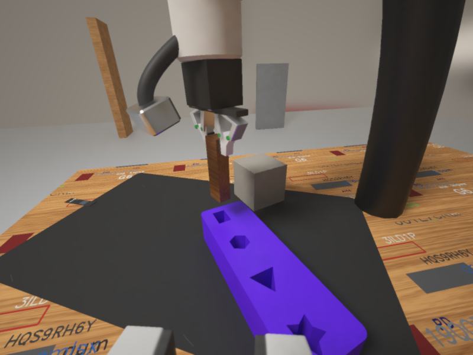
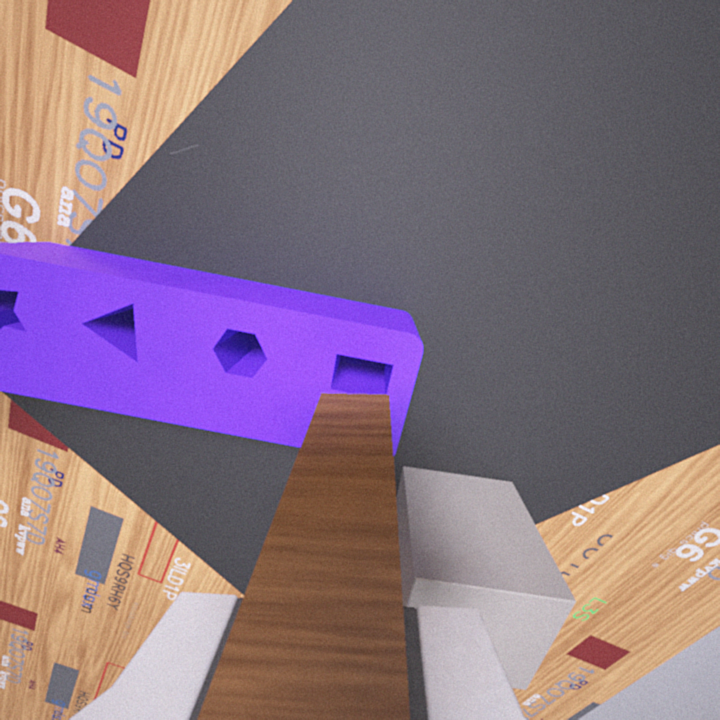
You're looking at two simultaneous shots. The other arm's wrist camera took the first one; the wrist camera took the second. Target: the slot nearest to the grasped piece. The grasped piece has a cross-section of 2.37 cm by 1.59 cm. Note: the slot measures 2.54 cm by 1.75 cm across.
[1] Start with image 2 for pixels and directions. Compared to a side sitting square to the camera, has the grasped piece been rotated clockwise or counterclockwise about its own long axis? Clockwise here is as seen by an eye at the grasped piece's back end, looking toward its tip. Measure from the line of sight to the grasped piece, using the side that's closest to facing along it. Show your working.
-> Across its tip, its midline runs from [322, 412] to [389, 414]
Square to the camera, that would run from [322, 408] to [388, 418]
So it's rolled about 7° counterclockwise
Answer: counterclockwise
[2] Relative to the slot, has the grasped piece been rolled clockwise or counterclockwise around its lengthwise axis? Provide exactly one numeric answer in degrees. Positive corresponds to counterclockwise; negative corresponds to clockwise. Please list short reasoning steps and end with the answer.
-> Across its tip, its midline runs from [322, 412] to [389, 414]
Matched to the slot, that would run from [322, 407] to [388, 419]
So it's rolled about 10° counterclockwise
Answer: 10
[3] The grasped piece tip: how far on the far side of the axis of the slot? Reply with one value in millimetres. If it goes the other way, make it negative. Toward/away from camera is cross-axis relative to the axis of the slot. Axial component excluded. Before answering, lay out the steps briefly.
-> Image 2: tip at [355, 413], slot at [361, 377]
Image 1: tip at [220, 197], slot at [221, 216]
Let g be the gap along the axis, d the offset away from image 2's camera, and s the offset to the right in image 2
s ≈ -0.5 mm
In image 2 it looks 13.0 mm out along the axis: 0.41 g + 0.91 d = 13.0
In image 1 it looks 25.2 mm out along the axis: 0.8 g + 0.24 d + 0.55 s = 25.2
Solving: g = 31.9 mm, d = -0.1 mm
Answer: -0.1
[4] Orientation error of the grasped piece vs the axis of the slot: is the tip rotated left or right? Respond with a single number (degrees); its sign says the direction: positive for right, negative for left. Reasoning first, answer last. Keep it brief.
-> Tip at [355, 413]
50 mm back along its center line: [338, 535]
If it were straight, that would be at [338, 535]
The difference has a component of 0.0 px right
At about 4.79 px/mm, that's 0.0 / 4.79 = 0.0 mm
Its back end leans asin(0.0 / 50) = 0° that way
Answer: 0
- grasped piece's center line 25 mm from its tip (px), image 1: [219, 180]
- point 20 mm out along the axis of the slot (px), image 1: [220, 204]
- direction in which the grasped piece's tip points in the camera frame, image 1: [0.03, 0.90, 0.44]
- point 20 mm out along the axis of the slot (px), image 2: [358, 398]
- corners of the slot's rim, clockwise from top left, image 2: [336, 353], [393, 364], [385, 399], [330, 389]
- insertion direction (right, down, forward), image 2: [0.06, -0.36, 0.93]
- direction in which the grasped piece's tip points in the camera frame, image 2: [0.06, -0.36, 0.93]
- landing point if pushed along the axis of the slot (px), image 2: [360, 377]
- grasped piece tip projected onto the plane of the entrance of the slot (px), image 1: [221, 216]
